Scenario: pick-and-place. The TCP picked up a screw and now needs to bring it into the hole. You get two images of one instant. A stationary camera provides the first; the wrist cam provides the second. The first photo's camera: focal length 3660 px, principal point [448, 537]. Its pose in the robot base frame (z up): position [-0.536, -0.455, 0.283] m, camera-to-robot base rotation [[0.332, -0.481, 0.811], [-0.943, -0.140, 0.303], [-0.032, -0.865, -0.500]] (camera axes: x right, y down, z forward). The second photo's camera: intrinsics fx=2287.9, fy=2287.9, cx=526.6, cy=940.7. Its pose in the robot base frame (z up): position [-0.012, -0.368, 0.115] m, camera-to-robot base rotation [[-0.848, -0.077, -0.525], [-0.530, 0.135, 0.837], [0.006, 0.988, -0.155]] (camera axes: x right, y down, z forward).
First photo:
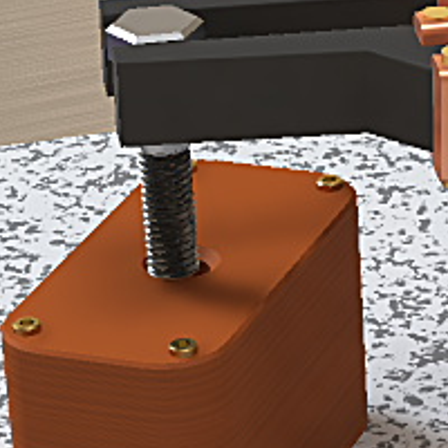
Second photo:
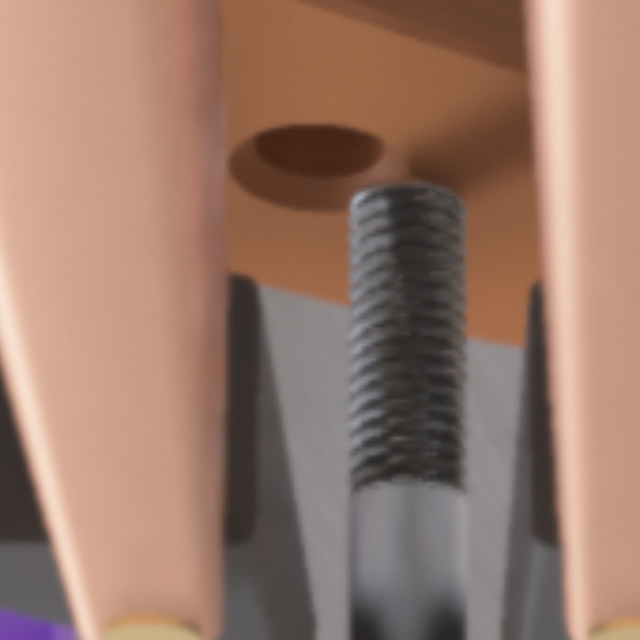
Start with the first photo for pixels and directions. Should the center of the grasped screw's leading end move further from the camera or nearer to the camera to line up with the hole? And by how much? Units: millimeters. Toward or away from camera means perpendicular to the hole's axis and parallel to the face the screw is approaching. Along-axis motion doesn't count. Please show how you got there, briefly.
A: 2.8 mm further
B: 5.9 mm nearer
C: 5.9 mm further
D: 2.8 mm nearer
The first photo: tip at [173, 270], hole at [181, 261]
The second photo: tip at [408, 204], hole at [319, 169]
Let g be the gap along the axis, d the offset away from the first photo's camera, and s the offset to the right in the first photo
s ≈ -1.3 mm
In the first photo it looks -1.3 mm out along the axis: 0.9 g + 0.43 d = -1.3
In the second photo it looks 5.9 mm across the axis (right is positive): -1.0 d + 0.03 s = 5.9
Solving: g = 1.4 mm, d = -5.9 mm
Final answer: C
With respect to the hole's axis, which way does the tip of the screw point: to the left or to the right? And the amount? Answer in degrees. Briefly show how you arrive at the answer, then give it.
Tip at [173, 270]
30 mm back along its center line: [159, 86]
If it were straight, that would be at [159, 86]
The difference has a component of 0.0 px to the right
At about 6.81 px/mm, that's 0.0 / 6.81 = 0.0 mm
Its back end leans asin(0.0 / 30) = 0° that way
Final answer: 0 deg
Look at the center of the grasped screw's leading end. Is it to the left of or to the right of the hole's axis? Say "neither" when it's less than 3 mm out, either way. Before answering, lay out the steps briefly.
Tip at [173, 270], hole at [181, 261]
Gap along the axis ≈ 1.4 mm
Pushed straight in, it lands at [174, 278]
Its miss has a component of 8.8 px to the left
Scale that way ≈ 6.59 px/mm
Offset = 8.8 / 6.59 = 1.3 mm
Final answer: neither
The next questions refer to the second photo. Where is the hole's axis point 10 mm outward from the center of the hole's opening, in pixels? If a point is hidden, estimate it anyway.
[318, 313]
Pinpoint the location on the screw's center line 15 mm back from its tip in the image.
[408, 418]
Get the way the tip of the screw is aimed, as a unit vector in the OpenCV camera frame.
[-0.01, -0.99, 0.16]
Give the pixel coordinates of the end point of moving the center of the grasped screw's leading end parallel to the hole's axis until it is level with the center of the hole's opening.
[408, 184]
